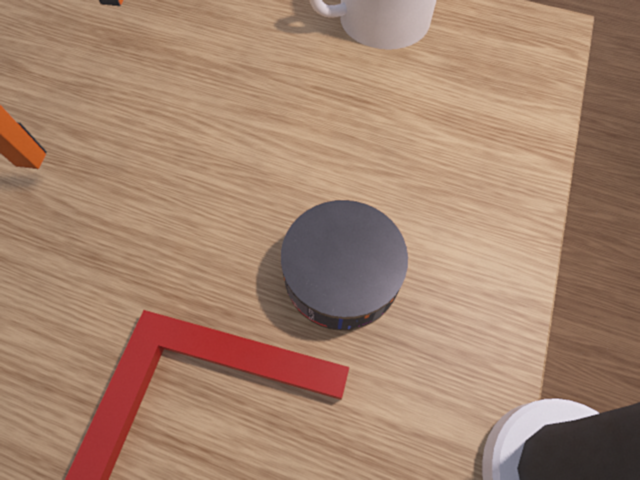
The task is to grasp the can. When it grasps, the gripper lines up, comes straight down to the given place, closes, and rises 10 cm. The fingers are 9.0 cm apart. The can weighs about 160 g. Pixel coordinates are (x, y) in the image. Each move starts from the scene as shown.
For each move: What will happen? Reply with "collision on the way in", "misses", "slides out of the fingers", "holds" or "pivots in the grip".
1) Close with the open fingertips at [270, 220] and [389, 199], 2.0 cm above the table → slides out of the fingers
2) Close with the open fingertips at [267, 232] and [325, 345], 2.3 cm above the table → slides out of the fingers
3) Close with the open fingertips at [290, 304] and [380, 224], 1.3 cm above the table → holds
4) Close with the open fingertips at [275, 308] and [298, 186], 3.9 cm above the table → misses
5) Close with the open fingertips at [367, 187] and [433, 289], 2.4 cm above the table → slides out of the fingers
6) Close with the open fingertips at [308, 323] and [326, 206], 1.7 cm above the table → holds
